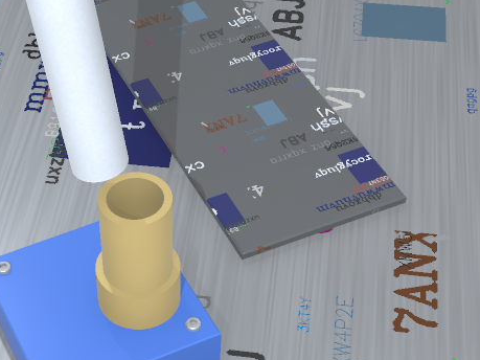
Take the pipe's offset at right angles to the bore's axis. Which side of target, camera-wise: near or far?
Far.

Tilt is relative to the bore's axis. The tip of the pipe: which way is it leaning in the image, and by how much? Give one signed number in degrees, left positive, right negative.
-8°

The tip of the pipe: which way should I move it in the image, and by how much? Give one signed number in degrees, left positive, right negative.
8°

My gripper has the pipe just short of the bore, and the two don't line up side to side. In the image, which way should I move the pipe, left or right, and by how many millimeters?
Right, 8.0 mm

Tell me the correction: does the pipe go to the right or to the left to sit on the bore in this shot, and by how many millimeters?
To the right, 8.0 millimeters

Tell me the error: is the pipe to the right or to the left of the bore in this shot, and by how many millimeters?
To the left, 8.0 millimeters

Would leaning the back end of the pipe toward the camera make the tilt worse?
No
